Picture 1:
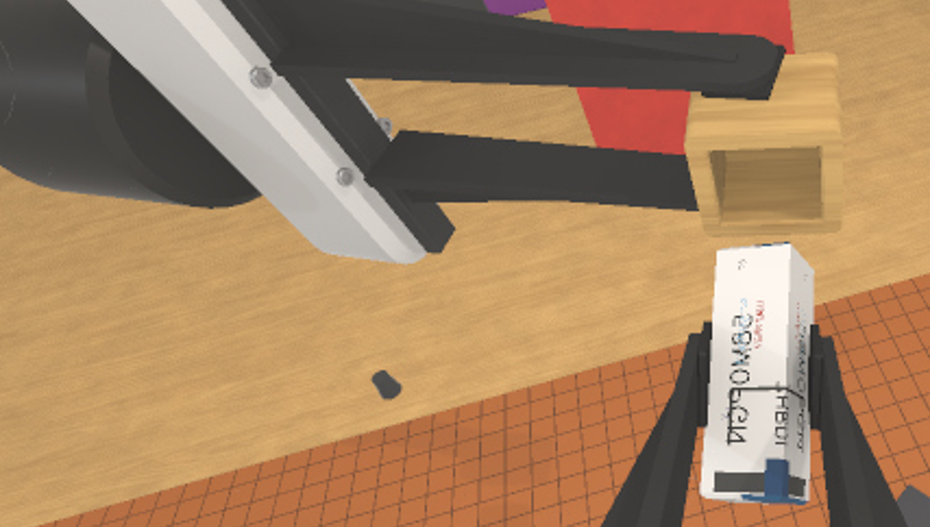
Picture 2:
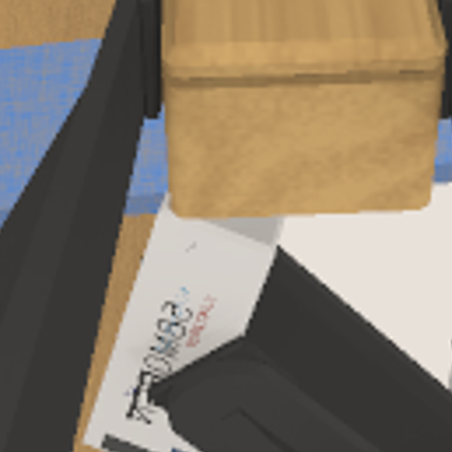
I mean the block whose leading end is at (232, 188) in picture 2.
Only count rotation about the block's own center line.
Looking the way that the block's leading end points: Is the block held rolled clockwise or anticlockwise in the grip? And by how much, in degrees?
21° anticlockwise

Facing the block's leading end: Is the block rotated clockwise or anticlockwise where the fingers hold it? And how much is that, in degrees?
21° clockwise

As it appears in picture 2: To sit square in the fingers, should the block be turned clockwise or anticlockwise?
anticlockwise
